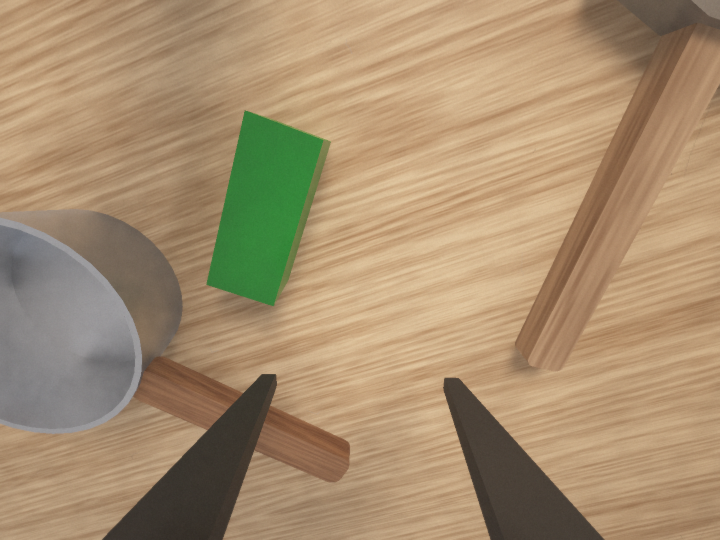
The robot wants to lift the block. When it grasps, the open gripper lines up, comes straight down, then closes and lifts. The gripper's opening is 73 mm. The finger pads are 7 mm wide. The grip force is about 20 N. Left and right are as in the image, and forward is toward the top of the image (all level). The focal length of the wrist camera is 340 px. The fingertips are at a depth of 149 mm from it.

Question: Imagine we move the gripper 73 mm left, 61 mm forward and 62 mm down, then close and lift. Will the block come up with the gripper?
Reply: No.
